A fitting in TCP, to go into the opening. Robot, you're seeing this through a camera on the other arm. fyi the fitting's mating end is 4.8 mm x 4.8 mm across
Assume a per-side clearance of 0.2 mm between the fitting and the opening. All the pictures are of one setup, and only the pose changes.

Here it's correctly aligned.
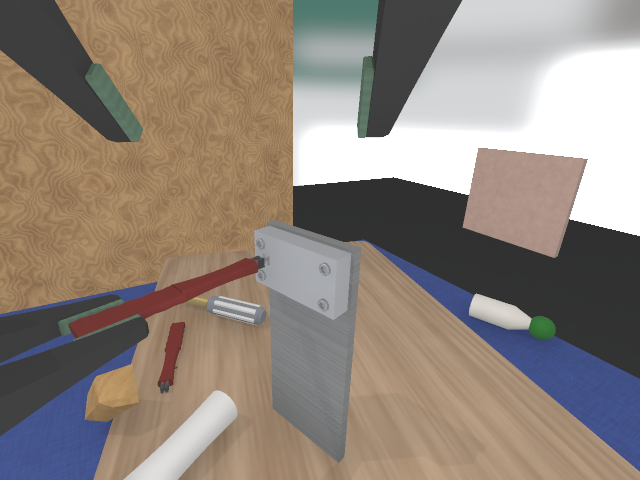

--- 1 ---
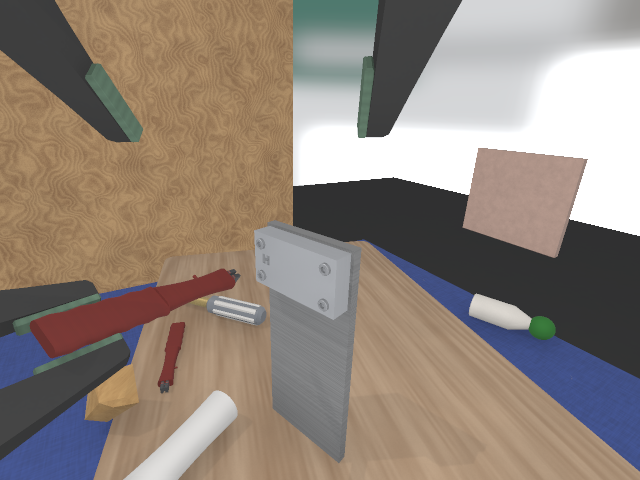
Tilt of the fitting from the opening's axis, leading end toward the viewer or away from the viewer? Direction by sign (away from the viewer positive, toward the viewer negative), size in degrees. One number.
+21
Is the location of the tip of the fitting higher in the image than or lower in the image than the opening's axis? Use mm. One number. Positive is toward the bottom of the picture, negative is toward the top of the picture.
+1.9
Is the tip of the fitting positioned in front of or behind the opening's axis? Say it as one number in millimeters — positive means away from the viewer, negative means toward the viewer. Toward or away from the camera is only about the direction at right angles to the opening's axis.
+3.2
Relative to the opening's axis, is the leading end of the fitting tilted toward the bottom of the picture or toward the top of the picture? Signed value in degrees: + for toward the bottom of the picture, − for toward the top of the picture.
+2

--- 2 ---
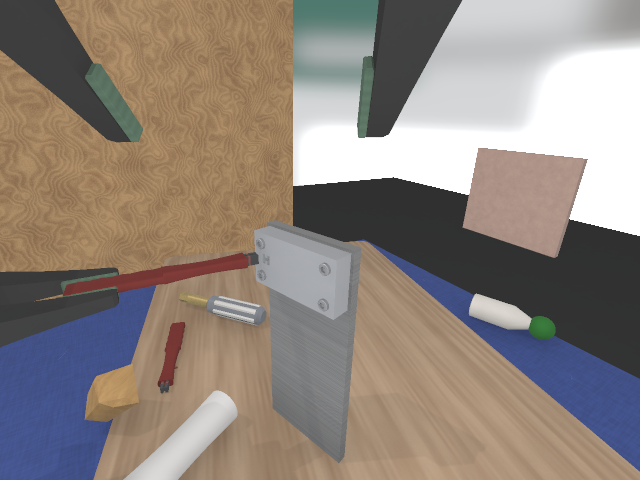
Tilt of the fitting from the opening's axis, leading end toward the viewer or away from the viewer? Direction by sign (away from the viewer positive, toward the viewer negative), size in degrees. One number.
-18
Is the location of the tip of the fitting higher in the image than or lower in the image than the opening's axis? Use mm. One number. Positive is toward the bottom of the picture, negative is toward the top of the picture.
-2.3
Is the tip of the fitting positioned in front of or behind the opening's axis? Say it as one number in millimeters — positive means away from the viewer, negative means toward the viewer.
+3.5
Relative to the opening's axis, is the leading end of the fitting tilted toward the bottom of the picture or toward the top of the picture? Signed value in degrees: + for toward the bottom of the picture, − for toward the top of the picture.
+10

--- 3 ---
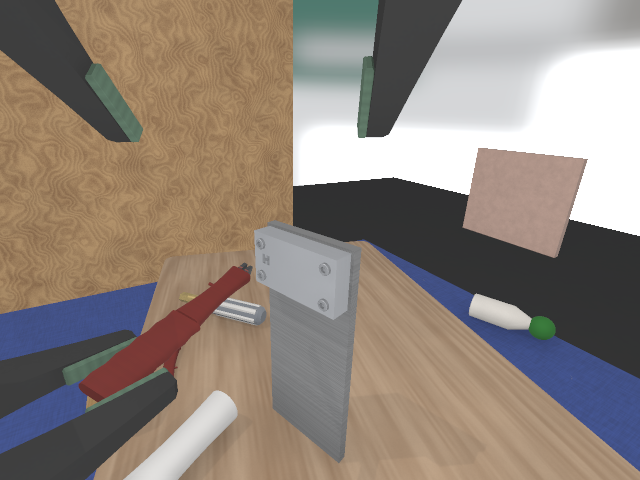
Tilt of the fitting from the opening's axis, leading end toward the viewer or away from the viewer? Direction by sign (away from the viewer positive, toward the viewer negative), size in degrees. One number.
+18
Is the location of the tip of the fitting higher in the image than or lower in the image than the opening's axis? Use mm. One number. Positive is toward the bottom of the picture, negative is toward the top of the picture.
+0.8
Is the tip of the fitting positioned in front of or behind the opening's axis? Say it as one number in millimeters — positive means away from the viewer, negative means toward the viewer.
-0.7
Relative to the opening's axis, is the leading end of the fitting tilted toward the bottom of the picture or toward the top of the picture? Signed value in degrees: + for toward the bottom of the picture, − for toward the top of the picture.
-12

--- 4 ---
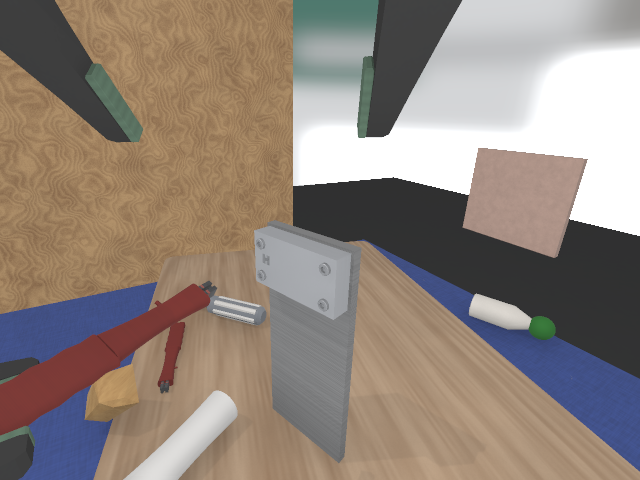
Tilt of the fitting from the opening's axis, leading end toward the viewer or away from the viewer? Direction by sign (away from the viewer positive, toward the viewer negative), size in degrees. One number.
+14
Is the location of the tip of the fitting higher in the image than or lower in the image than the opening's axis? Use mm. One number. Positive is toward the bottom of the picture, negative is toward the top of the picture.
+2.9
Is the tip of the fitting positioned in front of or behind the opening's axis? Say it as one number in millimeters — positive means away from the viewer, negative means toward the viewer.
-9.0
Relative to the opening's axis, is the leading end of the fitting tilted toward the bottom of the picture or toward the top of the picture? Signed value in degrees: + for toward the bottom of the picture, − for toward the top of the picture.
-7

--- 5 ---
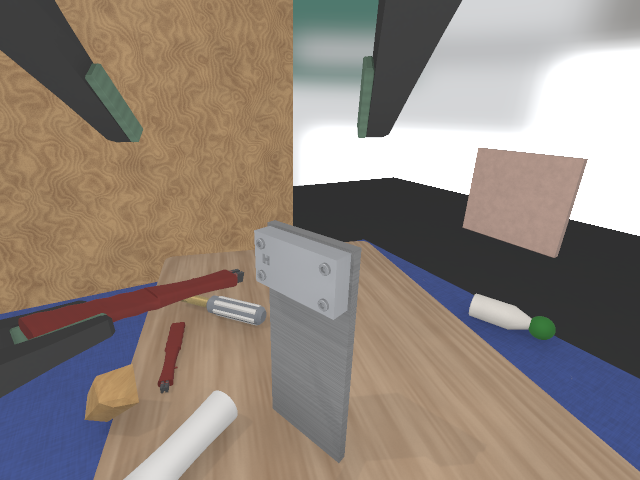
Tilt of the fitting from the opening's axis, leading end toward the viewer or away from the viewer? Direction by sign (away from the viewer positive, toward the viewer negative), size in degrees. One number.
+11
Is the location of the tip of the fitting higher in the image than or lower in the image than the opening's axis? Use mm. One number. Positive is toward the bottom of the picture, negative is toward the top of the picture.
+2.4
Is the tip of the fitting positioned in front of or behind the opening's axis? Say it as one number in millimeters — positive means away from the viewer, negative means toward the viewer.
+2.0
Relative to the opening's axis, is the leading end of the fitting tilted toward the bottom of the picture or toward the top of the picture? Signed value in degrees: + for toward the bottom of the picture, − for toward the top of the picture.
+6

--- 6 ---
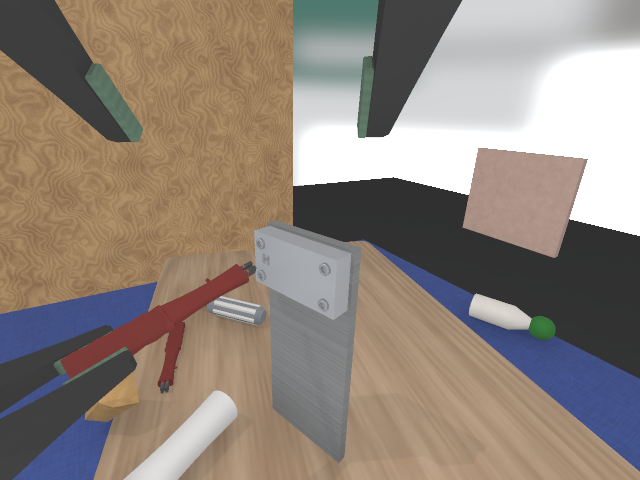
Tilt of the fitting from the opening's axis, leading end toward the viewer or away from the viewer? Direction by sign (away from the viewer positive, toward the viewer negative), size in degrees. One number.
-8
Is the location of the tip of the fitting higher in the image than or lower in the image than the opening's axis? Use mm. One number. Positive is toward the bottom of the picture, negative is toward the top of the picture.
+1.0
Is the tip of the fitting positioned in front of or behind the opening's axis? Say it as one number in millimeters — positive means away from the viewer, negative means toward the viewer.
+0.4
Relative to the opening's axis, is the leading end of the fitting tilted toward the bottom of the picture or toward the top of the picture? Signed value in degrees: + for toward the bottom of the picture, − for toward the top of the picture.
-8

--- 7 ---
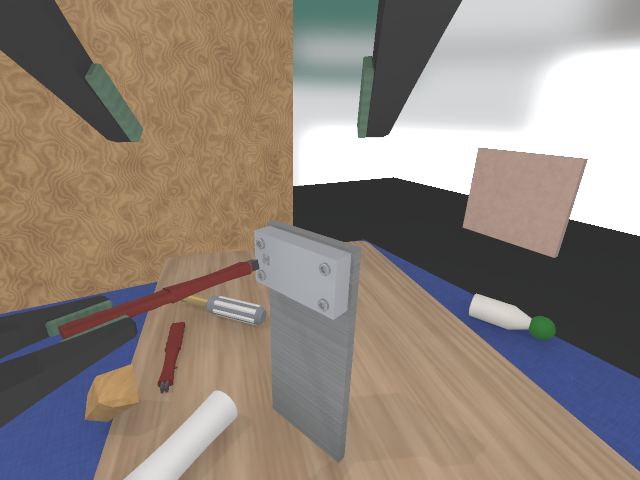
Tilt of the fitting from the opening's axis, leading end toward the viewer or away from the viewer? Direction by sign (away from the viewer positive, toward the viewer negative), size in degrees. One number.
-2
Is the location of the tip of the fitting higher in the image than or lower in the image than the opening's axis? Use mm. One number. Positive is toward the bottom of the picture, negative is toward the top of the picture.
+0.3
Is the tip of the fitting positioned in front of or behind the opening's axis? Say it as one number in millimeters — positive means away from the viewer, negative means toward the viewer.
+1.6
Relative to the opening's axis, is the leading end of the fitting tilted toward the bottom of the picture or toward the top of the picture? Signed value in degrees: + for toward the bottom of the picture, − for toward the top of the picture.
+1
